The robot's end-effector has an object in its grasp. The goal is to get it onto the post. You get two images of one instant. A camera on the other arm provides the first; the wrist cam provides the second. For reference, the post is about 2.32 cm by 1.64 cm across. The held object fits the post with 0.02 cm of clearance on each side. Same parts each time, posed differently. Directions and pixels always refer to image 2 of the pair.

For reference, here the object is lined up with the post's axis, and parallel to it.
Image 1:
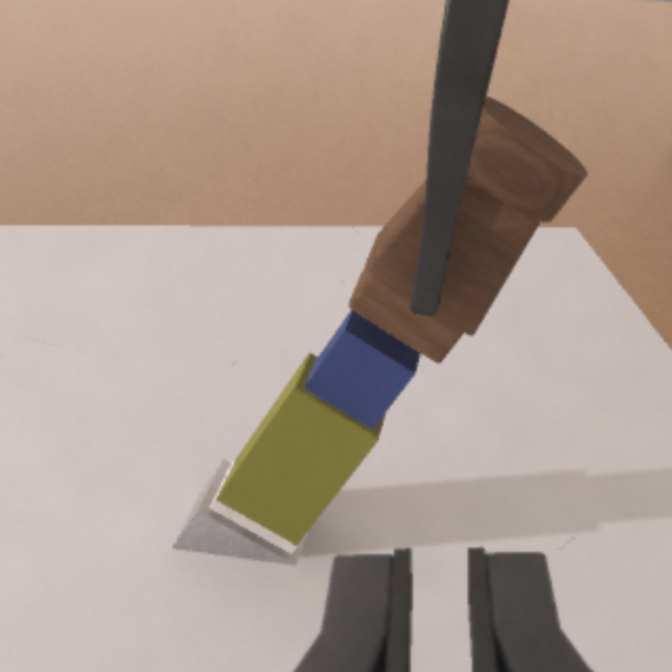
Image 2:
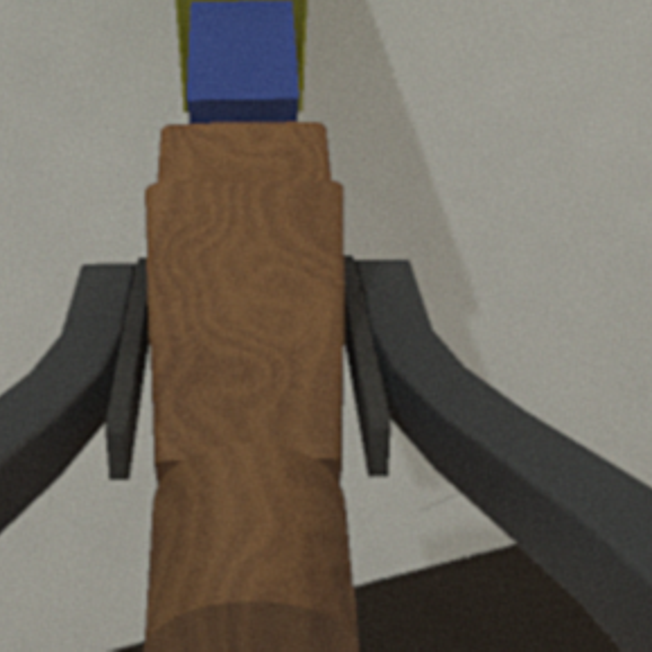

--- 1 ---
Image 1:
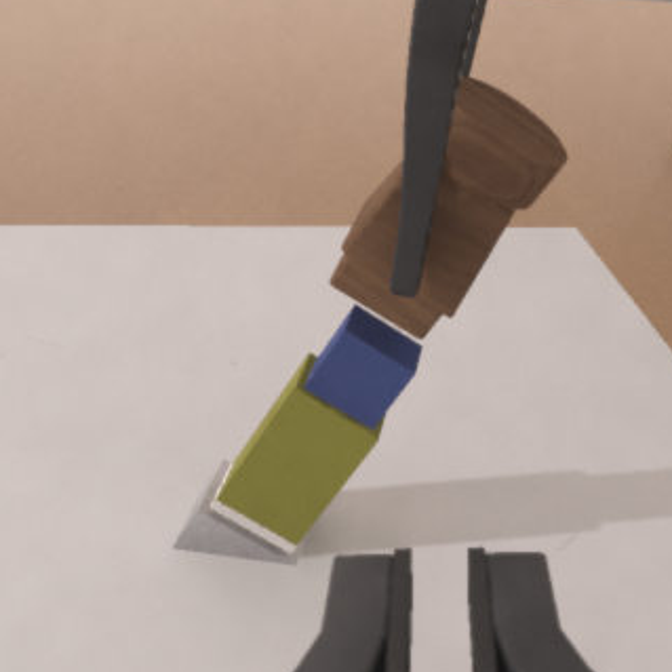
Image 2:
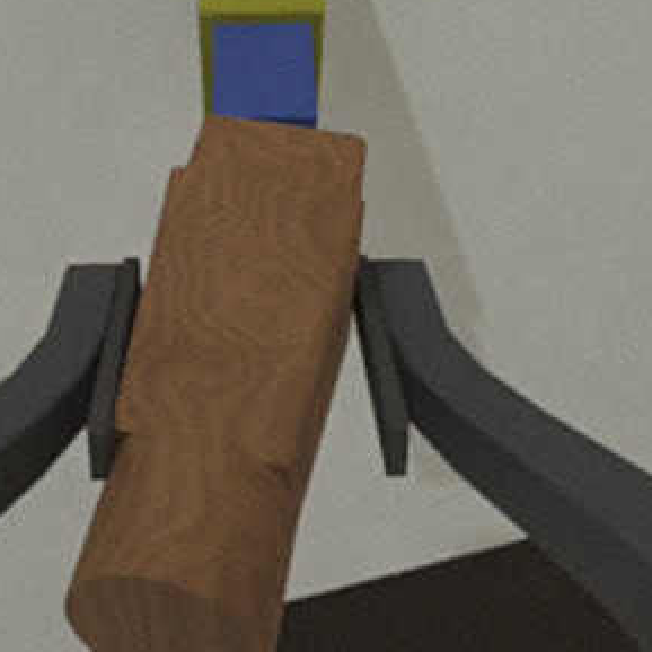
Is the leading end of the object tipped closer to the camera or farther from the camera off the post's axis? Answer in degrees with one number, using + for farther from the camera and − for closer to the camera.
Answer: 2

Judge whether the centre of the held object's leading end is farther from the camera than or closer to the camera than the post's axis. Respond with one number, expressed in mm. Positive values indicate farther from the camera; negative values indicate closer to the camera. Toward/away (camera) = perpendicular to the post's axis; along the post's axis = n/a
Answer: -7.4

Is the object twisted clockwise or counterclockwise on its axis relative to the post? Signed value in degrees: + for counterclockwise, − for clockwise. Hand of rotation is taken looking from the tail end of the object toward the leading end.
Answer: 0
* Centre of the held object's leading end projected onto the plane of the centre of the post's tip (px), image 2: x=279, y=135
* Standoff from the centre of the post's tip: 12.2 mm
